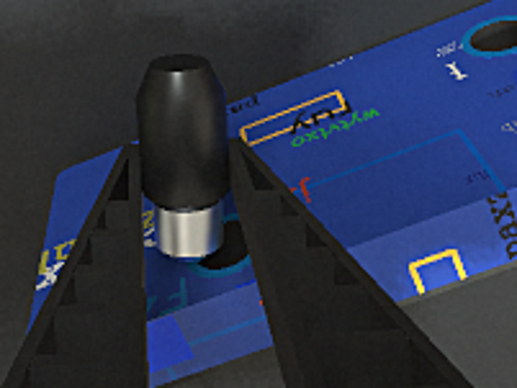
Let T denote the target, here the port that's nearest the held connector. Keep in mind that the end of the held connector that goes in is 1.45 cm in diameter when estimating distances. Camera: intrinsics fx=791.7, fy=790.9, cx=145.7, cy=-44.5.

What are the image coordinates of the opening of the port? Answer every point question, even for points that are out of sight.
(226, 243)

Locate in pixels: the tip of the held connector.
(190, 248)

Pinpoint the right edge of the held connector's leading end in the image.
(213, 244)

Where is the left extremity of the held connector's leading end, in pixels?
(166, 252)

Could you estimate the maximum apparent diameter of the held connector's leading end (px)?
48

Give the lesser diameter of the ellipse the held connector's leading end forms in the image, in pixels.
25

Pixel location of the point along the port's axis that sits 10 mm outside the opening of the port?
(208, 207)

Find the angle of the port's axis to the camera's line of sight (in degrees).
54

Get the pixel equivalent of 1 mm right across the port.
4.7

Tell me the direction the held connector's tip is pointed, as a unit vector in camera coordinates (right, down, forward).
[0.07, 0.98, 0.16]

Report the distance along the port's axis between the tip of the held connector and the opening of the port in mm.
4 mm

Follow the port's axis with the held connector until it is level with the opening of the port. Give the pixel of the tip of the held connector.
(196, 262)

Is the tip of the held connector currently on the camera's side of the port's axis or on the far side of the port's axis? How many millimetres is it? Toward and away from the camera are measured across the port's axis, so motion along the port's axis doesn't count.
1 mm to the camera's side

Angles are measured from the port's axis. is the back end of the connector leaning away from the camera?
yes

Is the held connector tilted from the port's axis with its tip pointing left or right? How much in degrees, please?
21° left

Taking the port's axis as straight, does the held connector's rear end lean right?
yes
